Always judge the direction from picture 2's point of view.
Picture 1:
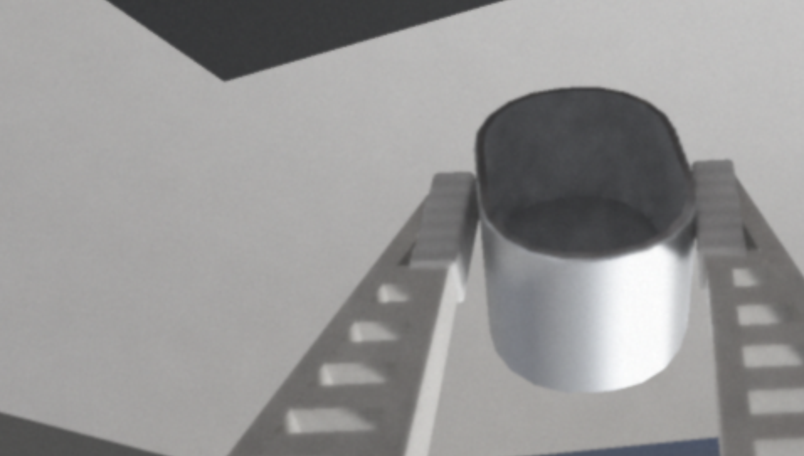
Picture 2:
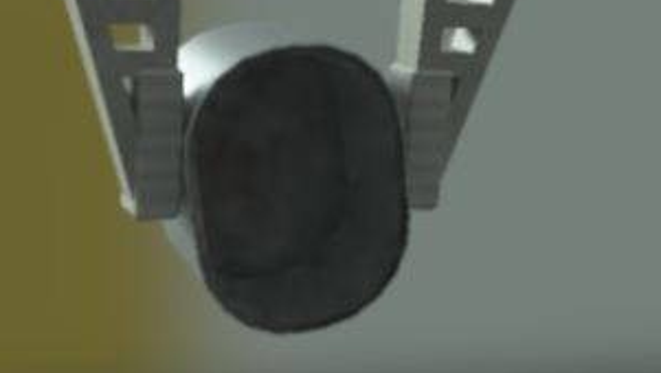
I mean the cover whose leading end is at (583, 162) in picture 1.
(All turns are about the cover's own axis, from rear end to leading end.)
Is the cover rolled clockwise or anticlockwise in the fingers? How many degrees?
anticlockwise, 11°
